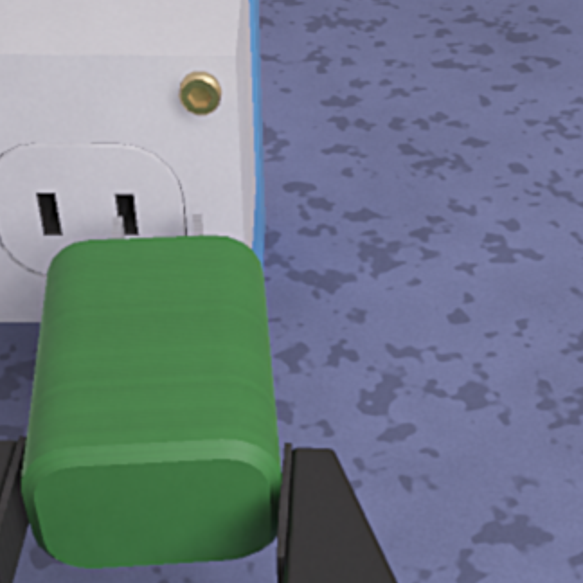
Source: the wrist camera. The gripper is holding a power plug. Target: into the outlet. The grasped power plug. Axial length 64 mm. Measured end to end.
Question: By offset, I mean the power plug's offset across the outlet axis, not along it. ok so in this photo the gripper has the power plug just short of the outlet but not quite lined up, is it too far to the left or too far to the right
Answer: too far to the right
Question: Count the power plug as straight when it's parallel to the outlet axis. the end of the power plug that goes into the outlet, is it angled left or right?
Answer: left
